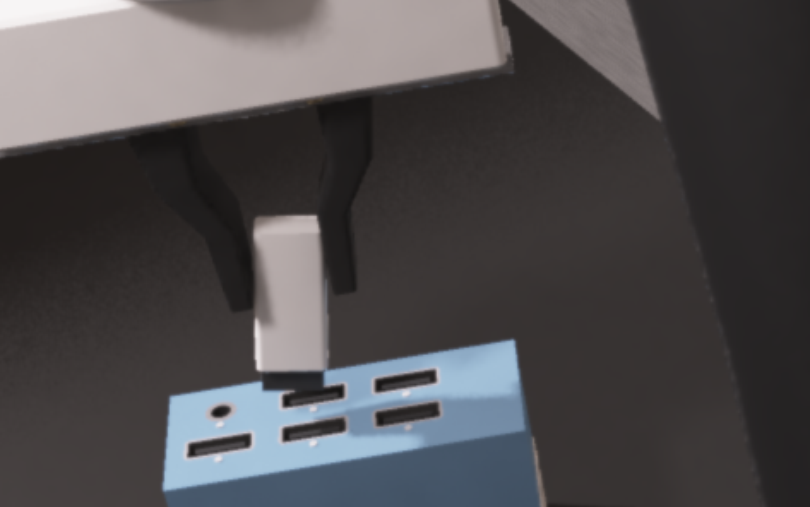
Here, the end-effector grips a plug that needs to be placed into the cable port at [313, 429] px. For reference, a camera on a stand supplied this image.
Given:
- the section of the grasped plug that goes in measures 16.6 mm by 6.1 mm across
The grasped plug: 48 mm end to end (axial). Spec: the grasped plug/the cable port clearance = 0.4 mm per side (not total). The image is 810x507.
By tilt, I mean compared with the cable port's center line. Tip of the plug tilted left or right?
Left
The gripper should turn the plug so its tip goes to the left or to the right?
So the tip goes to the right.
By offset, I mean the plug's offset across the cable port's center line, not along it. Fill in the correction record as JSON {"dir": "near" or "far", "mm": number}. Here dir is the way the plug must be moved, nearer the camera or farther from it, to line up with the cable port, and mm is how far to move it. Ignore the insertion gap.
{"dir": "near", "mm": 7.2}
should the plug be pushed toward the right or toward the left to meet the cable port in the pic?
toward the right
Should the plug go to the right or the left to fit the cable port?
It should go to the right.
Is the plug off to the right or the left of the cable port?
It's off to the left.
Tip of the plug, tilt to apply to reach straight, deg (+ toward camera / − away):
-7°
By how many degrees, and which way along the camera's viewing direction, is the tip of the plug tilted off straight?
7° toward the camera
